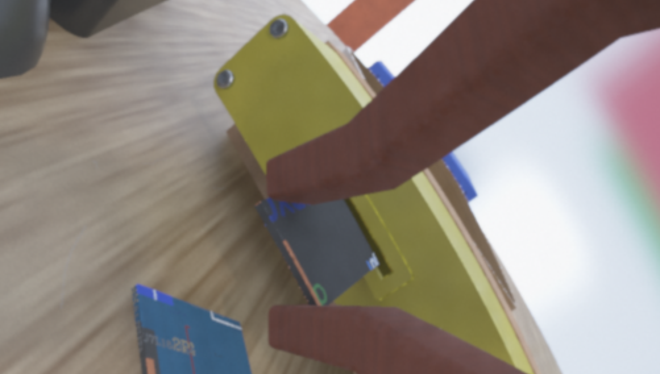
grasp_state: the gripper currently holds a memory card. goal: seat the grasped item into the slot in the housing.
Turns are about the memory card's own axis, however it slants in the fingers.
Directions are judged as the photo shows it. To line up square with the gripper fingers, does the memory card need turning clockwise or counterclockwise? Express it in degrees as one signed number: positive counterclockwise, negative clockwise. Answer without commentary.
-23

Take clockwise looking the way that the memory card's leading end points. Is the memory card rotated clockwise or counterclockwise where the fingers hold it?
counterclockwise

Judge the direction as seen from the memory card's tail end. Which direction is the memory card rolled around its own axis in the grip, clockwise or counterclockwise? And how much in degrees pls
counterclockwise, 23 deg

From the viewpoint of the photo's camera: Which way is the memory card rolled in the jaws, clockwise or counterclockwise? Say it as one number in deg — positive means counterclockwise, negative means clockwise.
23
